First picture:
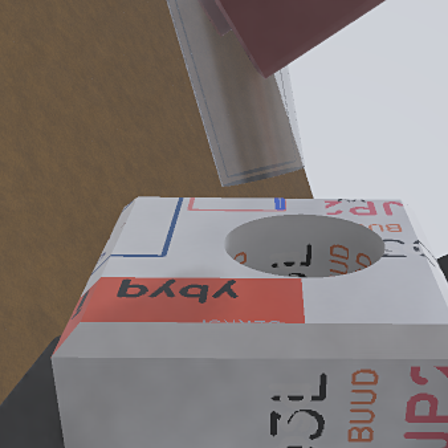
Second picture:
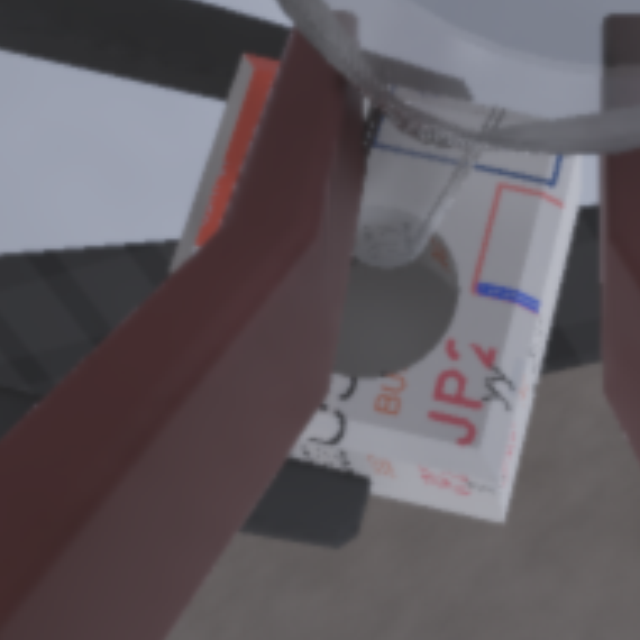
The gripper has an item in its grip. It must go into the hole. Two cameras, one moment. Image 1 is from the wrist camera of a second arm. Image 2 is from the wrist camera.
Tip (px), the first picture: (263, 176)
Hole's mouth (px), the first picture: (304, 243)
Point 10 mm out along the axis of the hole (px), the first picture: (307, 154)
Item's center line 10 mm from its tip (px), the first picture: (241, 81)
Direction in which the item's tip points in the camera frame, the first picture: [0.22, 0.94, 0.25]
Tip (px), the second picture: (382, 225)
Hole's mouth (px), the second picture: (369, 290)
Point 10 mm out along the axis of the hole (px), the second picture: (359, 259)
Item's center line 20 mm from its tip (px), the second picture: (430, 117)
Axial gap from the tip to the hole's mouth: 7.4 mm
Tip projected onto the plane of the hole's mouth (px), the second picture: (388, 248)
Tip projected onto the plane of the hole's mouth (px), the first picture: (263, 240)
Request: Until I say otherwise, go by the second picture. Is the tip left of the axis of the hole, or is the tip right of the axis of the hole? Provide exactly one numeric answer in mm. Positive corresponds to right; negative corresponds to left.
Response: 3.0
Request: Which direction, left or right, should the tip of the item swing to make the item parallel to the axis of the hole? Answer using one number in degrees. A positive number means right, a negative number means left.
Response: 19
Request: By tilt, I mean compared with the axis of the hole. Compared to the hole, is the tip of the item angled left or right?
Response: Left.
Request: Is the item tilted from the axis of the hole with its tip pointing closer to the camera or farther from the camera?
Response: Closer
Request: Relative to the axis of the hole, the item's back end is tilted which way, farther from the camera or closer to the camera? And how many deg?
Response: 5 deg farther
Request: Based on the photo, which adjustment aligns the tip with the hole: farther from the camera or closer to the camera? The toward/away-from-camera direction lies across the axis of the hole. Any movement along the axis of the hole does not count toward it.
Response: Closer
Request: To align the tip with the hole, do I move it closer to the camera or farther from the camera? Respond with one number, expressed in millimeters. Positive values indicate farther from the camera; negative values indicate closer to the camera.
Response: -3.6
